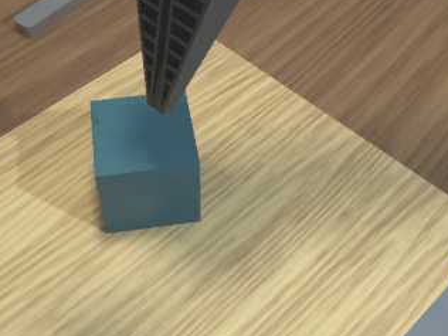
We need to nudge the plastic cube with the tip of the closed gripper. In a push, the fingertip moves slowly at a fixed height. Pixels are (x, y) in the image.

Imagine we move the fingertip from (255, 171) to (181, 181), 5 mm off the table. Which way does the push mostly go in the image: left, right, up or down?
left

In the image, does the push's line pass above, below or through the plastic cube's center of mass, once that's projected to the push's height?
Through it

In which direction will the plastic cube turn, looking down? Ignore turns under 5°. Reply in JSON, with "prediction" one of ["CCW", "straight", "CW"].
{"prediction": "straight"}
